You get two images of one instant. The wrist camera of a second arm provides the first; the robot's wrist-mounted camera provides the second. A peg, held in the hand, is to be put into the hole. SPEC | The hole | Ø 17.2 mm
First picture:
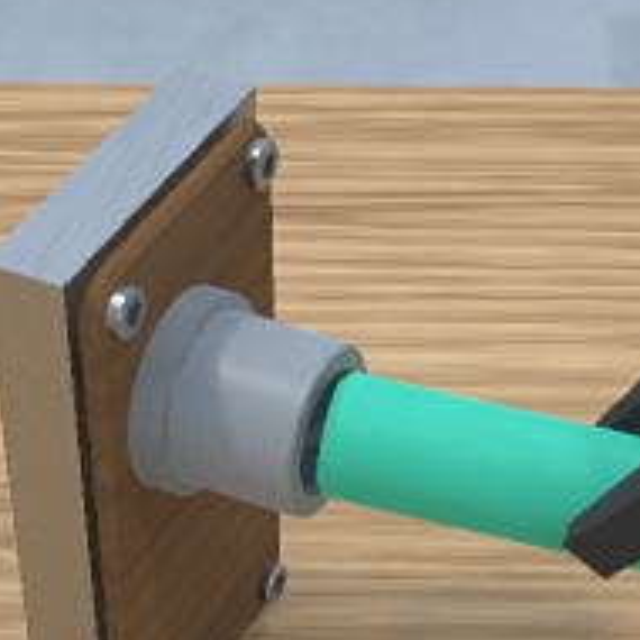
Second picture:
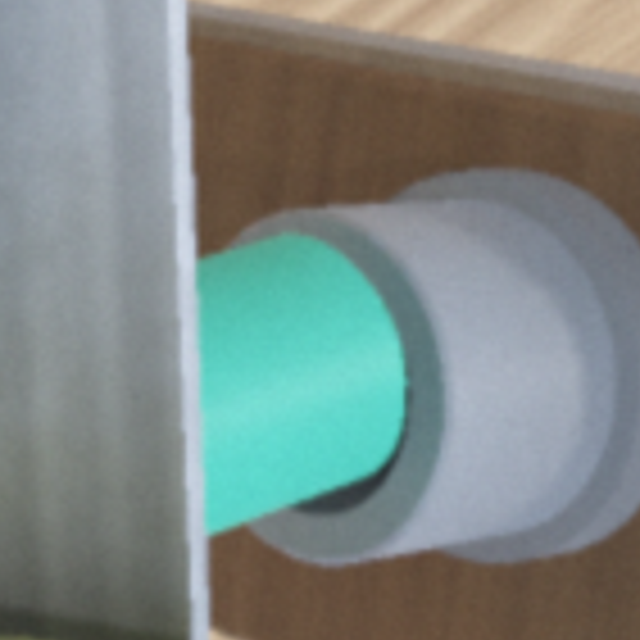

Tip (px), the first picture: (330, 432)
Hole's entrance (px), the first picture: (329, 432)
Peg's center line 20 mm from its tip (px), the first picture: (482, 467)
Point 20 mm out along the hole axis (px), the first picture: (470, 475)
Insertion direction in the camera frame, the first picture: [-0.90, -0.30, 0.32]
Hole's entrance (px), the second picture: (309, 386)
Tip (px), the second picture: (330, 351)
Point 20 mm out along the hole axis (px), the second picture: (92, 412)
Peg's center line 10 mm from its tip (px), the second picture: (213, 391)
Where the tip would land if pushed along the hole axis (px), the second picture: (347, 349)
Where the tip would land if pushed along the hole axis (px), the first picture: (318, 428)
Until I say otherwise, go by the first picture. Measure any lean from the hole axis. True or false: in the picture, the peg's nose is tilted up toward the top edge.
False
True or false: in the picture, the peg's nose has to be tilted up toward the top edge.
True
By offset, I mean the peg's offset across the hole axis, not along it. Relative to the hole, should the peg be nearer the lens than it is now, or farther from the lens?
Farther
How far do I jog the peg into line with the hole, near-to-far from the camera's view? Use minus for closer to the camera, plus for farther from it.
+4.3 mm
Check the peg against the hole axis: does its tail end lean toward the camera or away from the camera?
Away
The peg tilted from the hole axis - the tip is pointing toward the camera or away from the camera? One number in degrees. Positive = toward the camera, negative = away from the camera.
12
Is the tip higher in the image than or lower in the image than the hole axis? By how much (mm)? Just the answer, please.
Higher, 0.1 mm
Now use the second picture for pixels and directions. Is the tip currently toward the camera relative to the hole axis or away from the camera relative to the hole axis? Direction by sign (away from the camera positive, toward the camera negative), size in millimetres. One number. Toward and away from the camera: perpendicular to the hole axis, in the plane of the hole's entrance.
-3.8
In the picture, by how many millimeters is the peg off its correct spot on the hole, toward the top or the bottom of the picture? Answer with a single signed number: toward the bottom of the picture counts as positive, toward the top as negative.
-2.1 mm
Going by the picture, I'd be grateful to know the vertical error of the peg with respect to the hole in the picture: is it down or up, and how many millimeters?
Up, 2.1 mm
